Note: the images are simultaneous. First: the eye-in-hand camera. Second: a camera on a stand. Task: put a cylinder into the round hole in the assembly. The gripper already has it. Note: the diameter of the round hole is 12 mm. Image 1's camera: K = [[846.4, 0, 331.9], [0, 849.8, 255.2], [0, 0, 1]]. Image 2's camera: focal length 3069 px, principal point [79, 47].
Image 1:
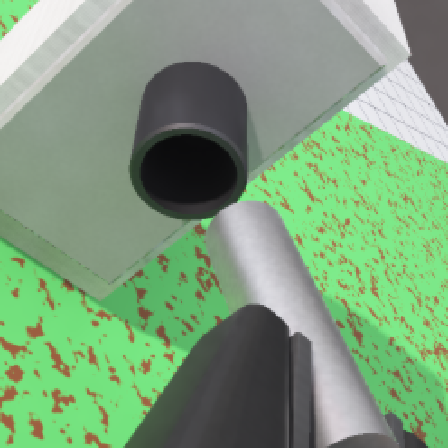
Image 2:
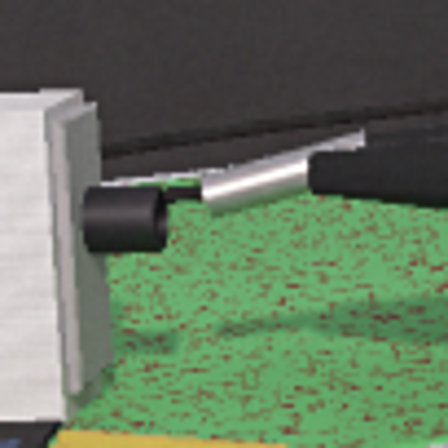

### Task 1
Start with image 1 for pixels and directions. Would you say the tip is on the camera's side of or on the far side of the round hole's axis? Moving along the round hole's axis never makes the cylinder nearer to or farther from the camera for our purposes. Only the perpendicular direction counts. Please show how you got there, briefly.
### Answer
Image 1: tip at [244, 235], round hole at [189, 175]
Image 2: tip at [206, 197], round hole at [162, 218]
Let g be the gap along the axis, d the offset away from image 1's camera, and s the offset to the right in image 1
s ≈ 7.0 mm
In image 1 it looks 6.3 mm out along the axis: 0.57 g + 0.82 d - 0.05 s = 6.3
In image 2 it looks 9.8 mm out along the axis: 0.97 g + 0.18 d + 0.14 s = 9.8
Solving: g = 8.7 mm, d = 2.1 mm
Answer: far side
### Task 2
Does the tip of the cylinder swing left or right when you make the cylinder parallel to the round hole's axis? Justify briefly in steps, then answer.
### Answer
Tip at [244, 235]
30 mm back along its center line: [326, 419]
If it were straight, that would be at [244, 439]
The difference has a component of 80.9 px right
At about 10.76 px/mm, that's 80.9 / 10.76 = 7.5 mm
Its tail end leans asin(7.5 / 30) = 14° that way, so its tip points left
Answer: right
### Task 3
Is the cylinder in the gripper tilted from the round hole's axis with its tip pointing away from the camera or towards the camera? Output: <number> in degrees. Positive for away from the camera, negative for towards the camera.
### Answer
+3
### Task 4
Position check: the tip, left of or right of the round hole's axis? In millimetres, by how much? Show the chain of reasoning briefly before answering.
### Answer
Tip at [244, 235], round hole at [189, 175]
Gap along the axis ≈ 8.7 mm
Pushed straight in, it lands at [244, 192]
Its miss has a component of 56.3 px right
Scale that way ≈ 8.03 px/mm
Offset = 56.3 / 8.03 = 7.0 mm
Answer: right, 7.0 mm
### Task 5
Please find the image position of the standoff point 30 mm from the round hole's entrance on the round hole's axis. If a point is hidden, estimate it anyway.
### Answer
[173, 352]
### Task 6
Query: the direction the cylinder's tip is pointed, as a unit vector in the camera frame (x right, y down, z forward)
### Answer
[-0.33, -0.59, 0.74]
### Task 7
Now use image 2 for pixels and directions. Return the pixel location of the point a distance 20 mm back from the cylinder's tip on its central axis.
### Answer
[295, 173]
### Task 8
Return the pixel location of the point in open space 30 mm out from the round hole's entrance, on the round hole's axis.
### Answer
[298, 214]
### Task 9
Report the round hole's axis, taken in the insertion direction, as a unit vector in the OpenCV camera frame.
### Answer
[-0.97, 0.04, 0.25]
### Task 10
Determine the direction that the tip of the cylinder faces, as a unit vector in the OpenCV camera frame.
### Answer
[-0.96, 0.27, 0.12]
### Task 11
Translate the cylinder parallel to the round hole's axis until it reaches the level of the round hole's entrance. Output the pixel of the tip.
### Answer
[167, 199]
